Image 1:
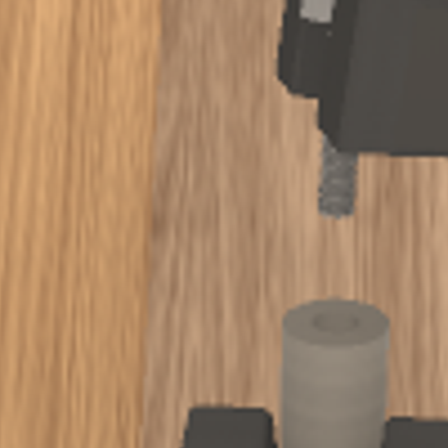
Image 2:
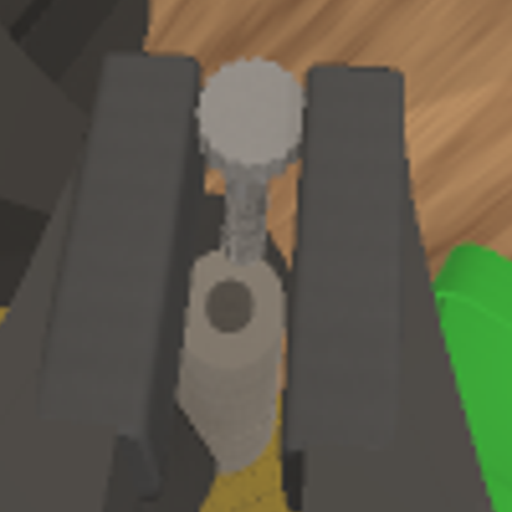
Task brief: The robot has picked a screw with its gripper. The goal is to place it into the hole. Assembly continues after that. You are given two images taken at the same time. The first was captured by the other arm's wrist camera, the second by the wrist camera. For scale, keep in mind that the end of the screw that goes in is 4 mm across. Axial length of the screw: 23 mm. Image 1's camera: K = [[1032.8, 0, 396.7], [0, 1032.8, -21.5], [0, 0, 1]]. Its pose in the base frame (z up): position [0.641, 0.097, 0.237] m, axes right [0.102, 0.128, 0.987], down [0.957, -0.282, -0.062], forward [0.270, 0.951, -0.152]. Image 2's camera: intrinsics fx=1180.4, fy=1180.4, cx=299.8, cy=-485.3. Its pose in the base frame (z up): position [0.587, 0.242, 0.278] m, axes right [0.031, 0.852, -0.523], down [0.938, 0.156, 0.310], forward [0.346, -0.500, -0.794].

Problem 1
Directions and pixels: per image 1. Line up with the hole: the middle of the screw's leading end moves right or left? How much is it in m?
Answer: Right, 0.0004 m
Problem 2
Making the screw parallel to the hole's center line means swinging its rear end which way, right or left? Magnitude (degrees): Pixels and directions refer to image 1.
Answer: Left, 2°
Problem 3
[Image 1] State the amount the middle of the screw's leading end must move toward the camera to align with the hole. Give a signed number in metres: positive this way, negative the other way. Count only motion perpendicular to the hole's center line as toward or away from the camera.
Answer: 0.0010
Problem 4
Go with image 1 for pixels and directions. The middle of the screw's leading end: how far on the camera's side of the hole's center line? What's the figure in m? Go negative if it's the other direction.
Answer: -0.0010
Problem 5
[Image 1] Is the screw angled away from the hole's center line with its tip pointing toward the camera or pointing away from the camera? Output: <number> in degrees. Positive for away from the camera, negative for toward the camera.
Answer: -1
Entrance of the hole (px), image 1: (336, 321)
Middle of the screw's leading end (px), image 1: (336, 212)
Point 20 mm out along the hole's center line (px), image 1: (341, 134)
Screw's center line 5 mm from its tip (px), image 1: (338, 165)
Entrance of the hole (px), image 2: (229, 305)
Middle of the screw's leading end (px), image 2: (243, 246)
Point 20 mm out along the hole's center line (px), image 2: (234, 195)
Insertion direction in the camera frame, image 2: [-0.05, 0.86, 0.52]
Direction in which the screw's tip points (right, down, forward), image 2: [-0.06, 0.84, 0.55]
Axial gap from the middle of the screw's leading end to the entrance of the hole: 0.0114 m
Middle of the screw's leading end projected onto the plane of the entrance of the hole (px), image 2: (240, 306)
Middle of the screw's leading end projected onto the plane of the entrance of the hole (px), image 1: (332, 317)
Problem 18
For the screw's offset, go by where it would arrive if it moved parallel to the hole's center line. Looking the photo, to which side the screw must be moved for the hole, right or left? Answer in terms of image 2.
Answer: Left
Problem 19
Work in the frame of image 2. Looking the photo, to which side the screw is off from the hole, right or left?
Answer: Right
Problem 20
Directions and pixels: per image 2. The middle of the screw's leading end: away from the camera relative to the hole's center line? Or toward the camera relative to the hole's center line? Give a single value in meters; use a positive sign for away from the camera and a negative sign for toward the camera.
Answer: 0.0000
